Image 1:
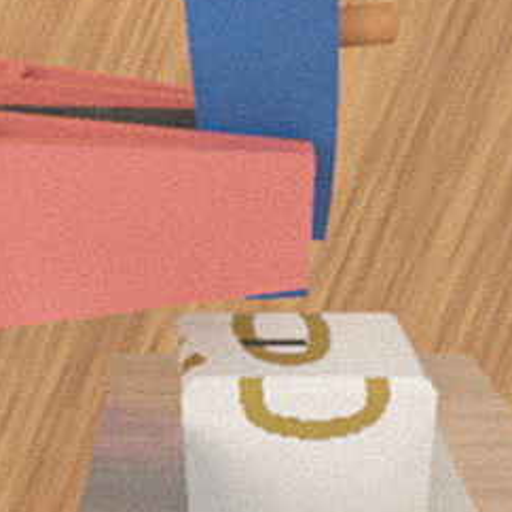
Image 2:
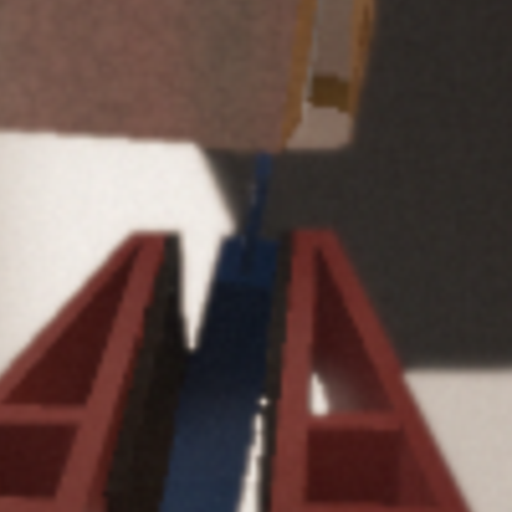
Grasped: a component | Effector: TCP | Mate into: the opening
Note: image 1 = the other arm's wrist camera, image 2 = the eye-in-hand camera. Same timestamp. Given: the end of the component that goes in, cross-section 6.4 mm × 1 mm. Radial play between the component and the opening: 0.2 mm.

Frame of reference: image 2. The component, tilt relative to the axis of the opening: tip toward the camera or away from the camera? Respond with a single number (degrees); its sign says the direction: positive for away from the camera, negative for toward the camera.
5
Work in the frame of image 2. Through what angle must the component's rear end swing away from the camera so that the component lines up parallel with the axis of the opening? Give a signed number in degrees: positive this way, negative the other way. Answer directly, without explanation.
5
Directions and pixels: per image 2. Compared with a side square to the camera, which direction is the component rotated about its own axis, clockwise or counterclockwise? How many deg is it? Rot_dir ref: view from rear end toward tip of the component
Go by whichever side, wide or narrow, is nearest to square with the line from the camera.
Unclear from this view: probably between 7° clockwise and 22° counterclockwise. A closer look or another angle would help.
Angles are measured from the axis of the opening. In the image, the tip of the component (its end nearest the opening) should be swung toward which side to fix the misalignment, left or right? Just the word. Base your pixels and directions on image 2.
left
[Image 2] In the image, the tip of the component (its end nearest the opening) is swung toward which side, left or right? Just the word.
right
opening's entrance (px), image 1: (274, 342)
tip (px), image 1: (276, 295)
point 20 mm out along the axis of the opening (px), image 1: (281, 158)
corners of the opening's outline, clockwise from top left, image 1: (240, 339), (305, 339), (308, 346), (242, 346)
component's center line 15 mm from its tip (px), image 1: (269, 167)
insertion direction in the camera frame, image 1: [0.00, 0.97, 0.25]
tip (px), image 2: (265, 163)
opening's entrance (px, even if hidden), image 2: (264, 99)
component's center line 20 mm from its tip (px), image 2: (222, 386)
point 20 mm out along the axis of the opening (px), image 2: (266, 325)
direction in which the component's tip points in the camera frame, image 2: [0.19, -0.90, -0.39]
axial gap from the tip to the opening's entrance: 5 mm
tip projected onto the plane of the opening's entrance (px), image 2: (264, 99)
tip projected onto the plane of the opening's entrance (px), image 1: (274, 342)
